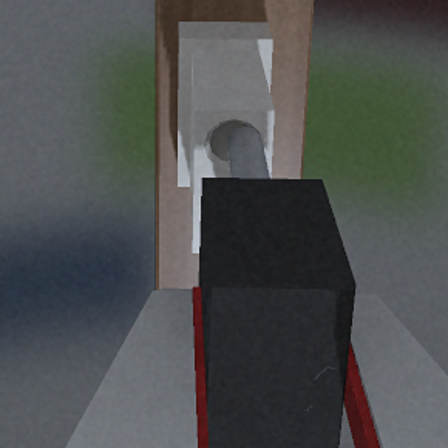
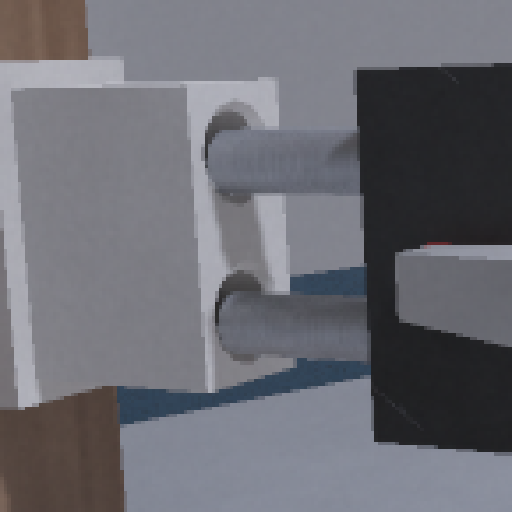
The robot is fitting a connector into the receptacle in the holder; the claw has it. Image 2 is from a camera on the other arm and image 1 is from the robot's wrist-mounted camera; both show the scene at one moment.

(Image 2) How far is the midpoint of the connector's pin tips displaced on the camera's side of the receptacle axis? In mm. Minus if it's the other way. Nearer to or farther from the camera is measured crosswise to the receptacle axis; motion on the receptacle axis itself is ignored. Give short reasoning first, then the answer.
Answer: Image 2: tip at (233, 242), receptacle at (242, 233)
Image 1: tip at (242, 181), receptacle at (232, 184)
Let g be the gap along the axis, d the offset away from image 2's camera, and s the offset downward in image 2
s ≈ 0.7 mm
In image 2 it looks -0.7 mm out along the axis: 0.78 g + 0.62 d = -0.7
In image 1 it looks 1.5 mm across the axis (right is positive): -0.96 d + 0.27 s = 1.5
Solving: g = 0.2 mm, d = -1.4 mm
Answer: 1.4

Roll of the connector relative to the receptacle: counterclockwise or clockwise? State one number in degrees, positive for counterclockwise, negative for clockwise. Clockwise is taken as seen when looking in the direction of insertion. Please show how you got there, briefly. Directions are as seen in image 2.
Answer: Across its tip, its midline runs from (226, 131) to (240, 352)
Matched to the receptacle, that would run from (225, 131) to (241, 351)
So it's rolled about 1° clockwise
Answer: -1
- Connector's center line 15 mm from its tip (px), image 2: (404, 247)
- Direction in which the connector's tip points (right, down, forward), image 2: [-0.88, -0.04, 0.47]
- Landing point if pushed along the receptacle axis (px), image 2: (231, 242)
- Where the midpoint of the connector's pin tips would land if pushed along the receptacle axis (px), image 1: (242, 180)

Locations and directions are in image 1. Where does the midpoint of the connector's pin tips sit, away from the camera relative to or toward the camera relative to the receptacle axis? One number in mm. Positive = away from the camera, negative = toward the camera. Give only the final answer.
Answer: -0.3
